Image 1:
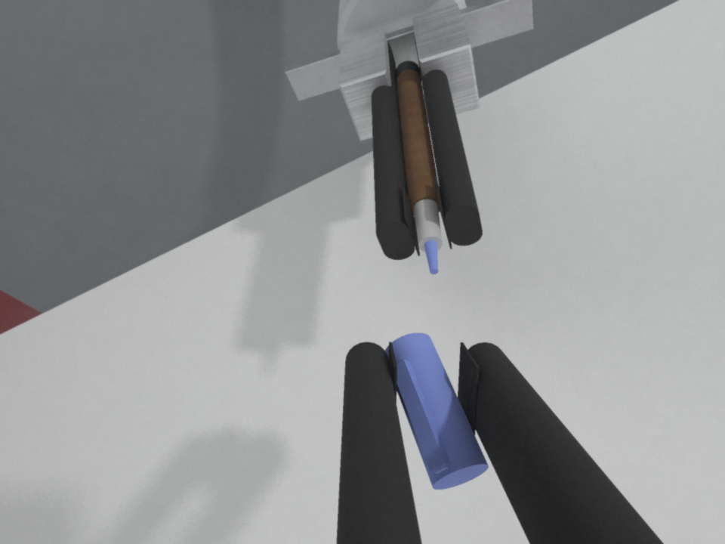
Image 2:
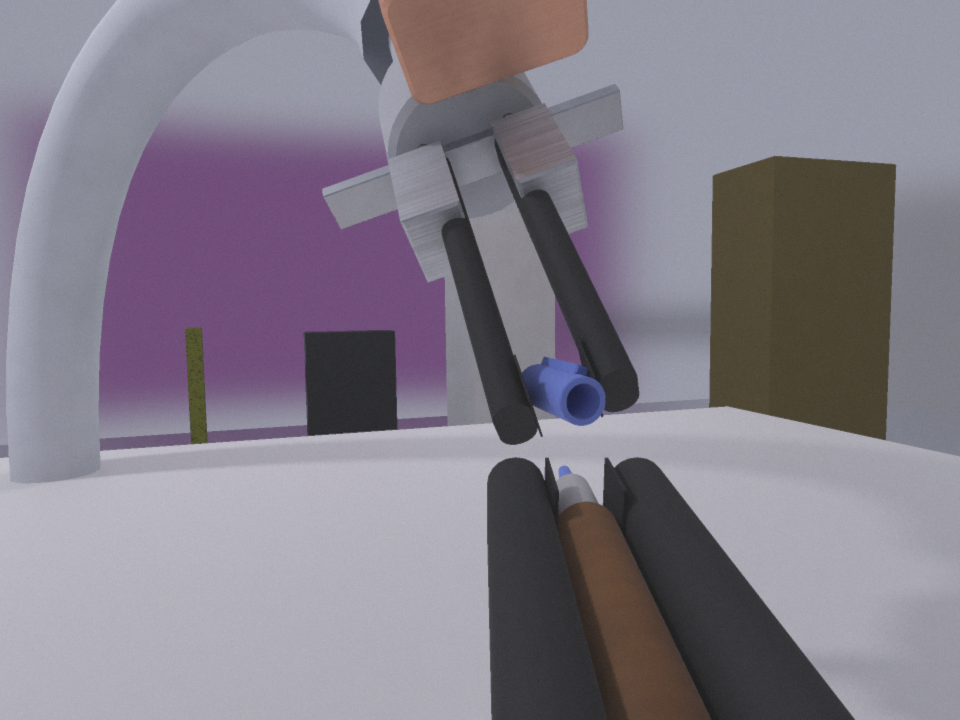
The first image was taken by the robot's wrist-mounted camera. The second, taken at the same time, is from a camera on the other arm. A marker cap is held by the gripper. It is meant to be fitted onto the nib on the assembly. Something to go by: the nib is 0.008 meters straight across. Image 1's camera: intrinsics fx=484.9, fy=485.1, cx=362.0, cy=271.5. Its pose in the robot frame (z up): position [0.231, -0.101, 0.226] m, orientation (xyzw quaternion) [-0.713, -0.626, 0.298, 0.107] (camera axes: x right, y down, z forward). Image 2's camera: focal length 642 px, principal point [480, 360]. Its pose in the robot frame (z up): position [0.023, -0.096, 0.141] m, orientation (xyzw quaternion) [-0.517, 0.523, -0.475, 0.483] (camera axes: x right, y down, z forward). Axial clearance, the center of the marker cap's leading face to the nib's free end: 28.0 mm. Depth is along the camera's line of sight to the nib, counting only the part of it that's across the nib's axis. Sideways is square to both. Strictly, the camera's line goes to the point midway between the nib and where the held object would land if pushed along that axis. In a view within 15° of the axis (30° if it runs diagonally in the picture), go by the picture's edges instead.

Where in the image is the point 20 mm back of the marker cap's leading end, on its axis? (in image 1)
[437, 421]
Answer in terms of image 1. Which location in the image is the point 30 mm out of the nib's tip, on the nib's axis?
[446, 362]
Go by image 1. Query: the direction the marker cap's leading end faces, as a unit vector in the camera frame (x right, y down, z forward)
[-0.29, -0.74, 0.61]
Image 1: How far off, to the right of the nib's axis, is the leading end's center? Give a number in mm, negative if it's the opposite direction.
-9
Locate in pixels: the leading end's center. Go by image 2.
[583, 401]
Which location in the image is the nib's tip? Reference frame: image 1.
[434, 271]
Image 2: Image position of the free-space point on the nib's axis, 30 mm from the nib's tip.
[548, 428]
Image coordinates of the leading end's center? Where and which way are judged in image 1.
[407, 346]
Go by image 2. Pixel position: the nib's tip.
[564, 471]
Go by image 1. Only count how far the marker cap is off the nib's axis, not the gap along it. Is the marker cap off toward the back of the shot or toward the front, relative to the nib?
Toward the front
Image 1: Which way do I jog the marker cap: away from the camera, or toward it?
away
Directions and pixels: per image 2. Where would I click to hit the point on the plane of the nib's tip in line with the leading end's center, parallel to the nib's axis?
[605, 436]
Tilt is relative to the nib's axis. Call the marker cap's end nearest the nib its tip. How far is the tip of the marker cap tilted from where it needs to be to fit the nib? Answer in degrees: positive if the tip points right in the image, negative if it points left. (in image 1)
-16°
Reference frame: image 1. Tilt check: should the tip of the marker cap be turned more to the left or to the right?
right
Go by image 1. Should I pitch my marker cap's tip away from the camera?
Yes.
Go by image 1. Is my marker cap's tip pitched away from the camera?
No.
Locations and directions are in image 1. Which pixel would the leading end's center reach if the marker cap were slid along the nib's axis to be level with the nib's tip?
[400, 261]
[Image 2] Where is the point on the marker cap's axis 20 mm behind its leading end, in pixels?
[553, 390]
